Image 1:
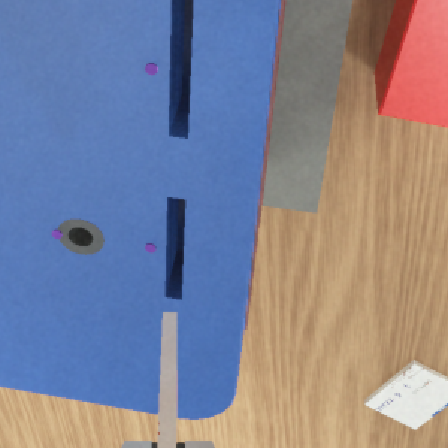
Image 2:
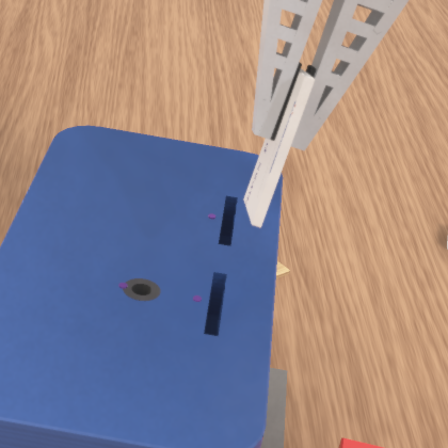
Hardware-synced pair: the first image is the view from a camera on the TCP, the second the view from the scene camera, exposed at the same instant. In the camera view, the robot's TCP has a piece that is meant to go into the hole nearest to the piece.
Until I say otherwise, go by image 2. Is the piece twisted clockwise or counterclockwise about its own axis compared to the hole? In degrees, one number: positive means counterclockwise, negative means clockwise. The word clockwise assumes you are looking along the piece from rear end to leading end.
3
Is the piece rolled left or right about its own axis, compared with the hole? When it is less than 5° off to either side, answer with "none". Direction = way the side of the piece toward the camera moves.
none
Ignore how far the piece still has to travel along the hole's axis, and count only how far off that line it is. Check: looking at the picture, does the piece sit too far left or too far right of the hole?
Too far right
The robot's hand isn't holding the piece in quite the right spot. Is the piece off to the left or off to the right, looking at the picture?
It's off to the right.
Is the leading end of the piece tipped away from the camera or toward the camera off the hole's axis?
toward
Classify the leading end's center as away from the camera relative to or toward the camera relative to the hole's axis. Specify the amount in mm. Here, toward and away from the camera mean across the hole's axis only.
toward, 1 mm
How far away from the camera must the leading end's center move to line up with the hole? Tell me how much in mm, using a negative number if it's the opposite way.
1
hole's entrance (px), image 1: [174, 250]
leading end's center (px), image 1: [170, 381]
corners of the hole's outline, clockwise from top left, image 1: [167, 196], [185, 199], [181, 299], [165, 297]
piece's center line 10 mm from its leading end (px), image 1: [169, 427]
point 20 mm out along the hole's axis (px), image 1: [152, 340]
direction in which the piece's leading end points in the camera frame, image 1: [0.00, -0.25, 0.97]
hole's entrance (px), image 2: [215, 302]
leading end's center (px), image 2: [251, 213]
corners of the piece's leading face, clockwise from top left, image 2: [243, 200], [252, 202], [260, 228], [251, 225]
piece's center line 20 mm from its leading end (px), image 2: [283, 126]
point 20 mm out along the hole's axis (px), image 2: [229, 230]
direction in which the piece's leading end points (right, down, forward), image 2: [-0.31, 0.91, 0.28]
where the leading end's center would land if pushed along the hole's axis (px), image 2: [232, 308]
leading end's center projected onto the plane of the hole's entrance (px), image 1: [196, 258]
